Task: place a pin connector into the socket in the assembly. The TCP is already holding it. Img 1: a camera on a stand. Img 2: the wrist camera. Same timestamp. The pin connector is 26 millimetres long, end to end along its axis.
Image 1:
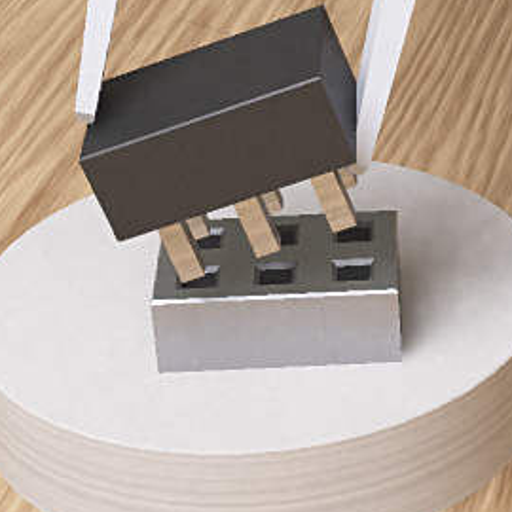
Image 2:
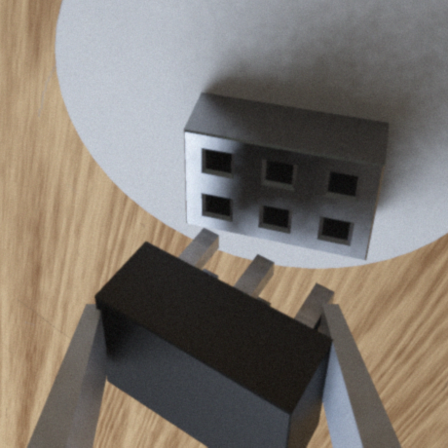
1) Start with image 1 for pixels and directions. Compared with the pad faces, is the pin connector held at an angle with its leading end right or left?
Right
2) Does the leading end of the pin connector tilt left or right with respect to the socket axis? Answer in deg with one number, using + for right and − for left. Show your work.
Leading end at [270, 228]
20 mm back along its center line: [219, 116]
If it were straight, that would be at [260, 108]
The difference has a component of 41.1 px left
At about 6.83 px/mm, that's 41.1 / 6.83 = 6.0 mm
Its tail end leans asin(6.0 / 20) = 17° that way, so its leading end points right
Answer: 17
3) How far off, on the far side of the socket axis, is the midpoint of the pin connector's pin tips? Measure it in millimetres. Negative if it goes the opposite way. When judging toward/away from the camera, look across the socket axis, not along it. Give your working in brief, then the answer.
Image 1: leading end at [270, 228], socket at [276, 254]
Image 2: leading end at [264, 285], socket at [276, 197]
Let g be the gap along the axis, d the offset away from image 1's camera, and s the offset to the right in image 1
s ≈ -0.6 mm
In image 1 it looks 4.0 mm out along the axis: 0.87 g + 0.49 d = 4.0
In image 2 it looks 16.6 mm out along the axis: 0.71 g - 0.69 d - 0.15 s = 16.6
Solving: g = 11.4 mm, d = -12.2 mm
Answer: -12.2
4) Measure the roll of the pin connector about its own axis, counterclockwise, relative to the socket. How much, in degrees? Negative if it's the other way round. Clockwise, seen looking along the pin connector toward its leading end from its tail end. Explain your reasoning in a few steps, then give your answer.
Across its leading end, its midline runs from [185, 256] to [356, 199]
Matched to the socket, that would run from [185, 256] to [356, 199]
So it's rolled about 0°
Answer: 0
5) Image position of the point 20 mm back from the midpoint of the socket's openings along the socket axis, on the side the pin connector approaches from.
[267, 140]
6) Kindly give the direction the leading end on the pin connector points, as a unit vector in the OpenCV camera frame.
[0.36, 0.83, 0.42]
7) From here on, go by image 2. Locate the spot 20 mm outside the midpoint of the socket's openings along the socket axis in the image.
[255, 278]
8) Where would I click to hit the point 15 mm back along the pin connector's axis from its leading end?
[222, 343]
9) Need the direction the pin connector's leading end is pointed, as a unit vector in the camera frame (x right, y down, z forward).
[0.54, -0.48, 0.69]
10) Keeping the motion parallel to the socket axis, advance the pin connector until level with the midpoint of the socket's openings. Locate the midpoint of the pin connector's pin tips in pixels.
[275, 240]
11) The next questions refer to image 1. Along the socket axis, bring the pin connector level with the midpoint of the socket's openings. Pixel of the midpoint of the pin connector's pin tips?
[276, 293]
